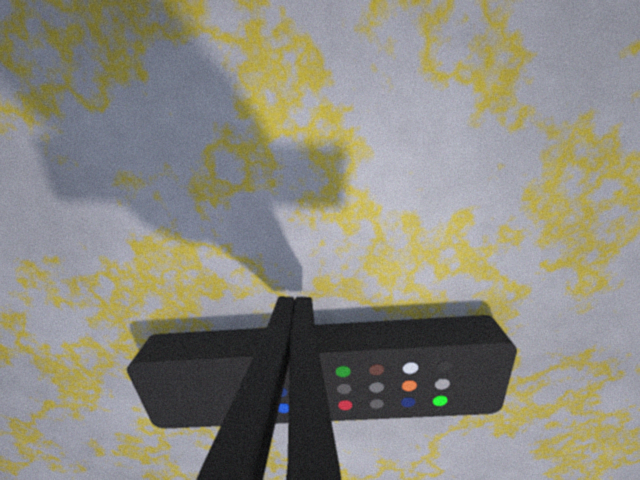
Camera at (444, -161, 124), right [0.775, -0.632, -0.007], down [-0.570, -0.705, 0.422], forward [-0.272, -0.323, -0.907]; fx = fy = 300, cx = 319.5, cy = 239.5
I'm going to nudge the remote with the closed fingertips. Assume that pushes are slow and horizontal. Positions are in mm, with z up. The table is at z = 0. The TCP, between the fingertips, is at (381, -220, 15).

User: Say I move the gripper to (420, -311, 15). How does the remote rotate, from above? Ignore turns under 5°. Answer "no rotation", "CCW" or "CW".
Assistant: CW
